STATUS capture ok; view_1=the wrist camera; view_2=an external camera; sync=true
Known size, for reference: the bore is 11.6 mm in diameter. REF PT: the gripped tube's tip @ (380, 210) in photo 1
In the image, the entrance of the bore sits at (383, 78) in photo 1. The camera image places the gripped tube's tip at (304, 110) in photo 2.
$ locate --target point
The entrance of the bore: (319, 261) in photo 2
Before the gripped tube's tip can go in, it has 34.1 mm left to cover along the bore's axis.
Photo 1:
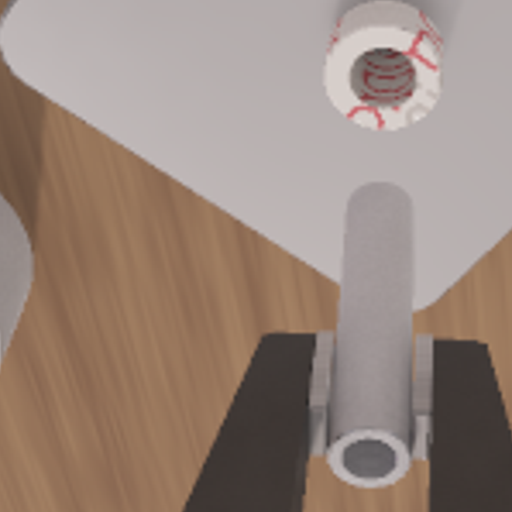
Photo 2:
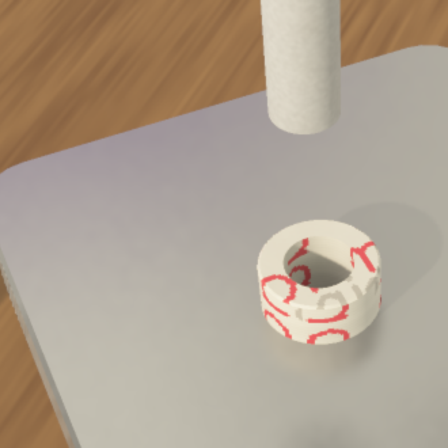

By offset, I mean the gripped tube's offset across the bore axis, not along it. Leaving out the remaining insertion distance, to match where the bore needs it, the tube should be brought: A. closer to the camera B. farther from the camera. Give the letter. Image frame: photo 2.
B
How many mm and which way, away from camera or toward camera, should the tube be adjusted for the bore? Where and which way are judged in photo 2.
3 mm away from the camera.
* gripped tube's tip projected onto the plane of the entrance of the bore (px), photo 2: (314, 277)
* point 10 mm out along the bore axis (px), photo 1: (380, 109)
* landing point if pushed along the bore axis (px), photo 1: (388, 96)
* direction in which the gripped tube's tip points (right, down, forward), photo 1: [0.01, -0.62, 0.79]
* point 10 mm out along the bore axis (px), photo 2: (316, 217)
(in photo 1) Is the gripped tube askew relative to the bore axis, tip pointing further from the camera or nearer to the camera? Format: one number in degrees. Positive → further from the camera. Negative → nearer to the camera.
0.0
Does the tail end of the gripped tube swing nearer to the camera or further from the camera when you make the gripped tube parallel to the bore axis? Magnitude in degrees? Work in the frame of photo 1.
0.0°
